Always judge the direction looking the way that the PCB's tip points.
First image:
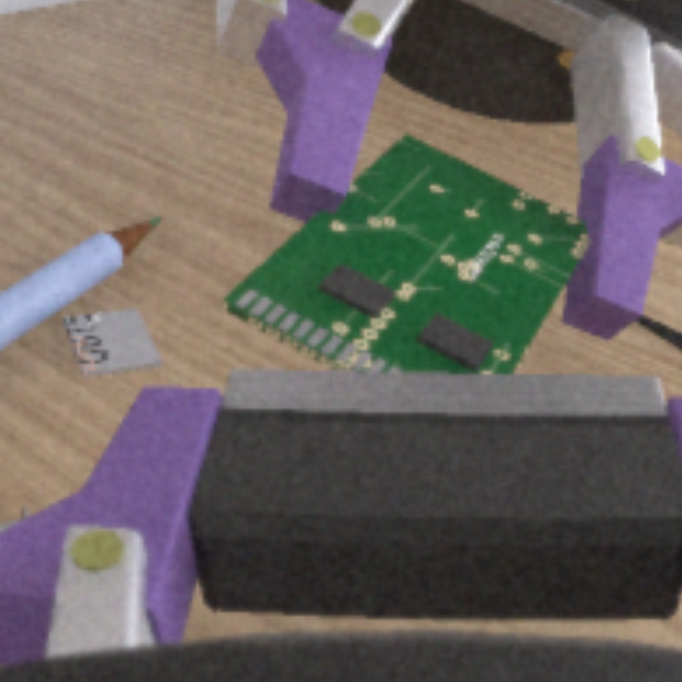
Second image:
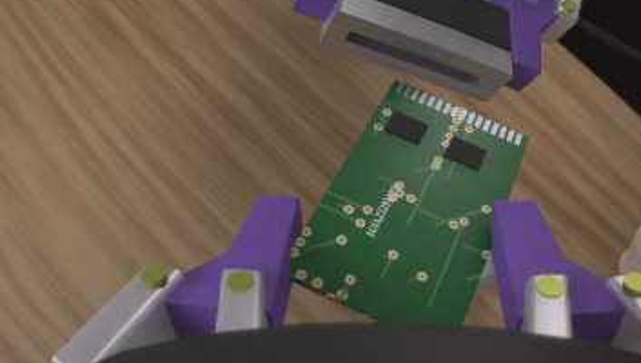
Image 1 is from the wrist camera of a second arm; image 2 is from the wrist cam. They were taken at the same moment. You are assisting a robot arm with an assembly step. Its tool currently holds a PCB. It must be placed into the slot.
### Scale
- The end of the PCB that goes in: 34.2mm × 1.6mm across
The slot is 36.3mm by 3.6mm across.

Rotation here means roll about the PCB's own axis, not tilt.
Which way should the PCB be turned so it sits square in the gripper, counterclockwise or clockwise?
Counterclockwise
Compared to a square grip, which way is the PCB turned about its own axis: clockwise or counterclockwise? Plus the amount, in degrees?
Clockwise, 9°
